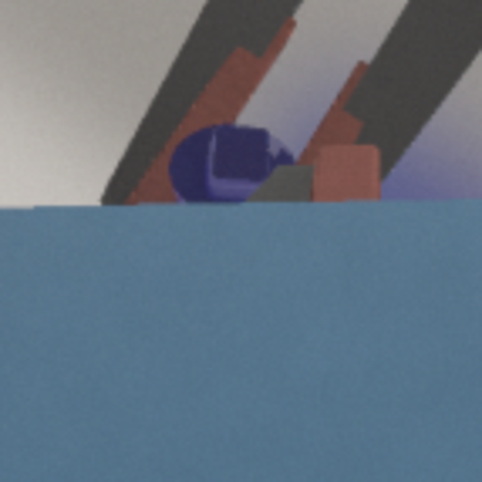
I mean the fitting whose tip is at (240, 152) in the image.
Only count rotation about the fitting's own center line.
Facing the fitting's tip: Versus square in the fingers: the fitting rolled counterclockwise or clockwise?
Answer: counterclockwise
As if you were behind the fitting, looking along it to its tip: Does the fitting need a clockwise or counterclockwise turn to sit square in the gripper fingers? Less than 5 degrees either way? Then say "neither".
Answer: counterclockwise
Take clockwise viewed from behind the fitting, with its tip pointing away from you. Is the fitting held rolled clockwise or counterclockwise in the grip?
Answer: clockwise
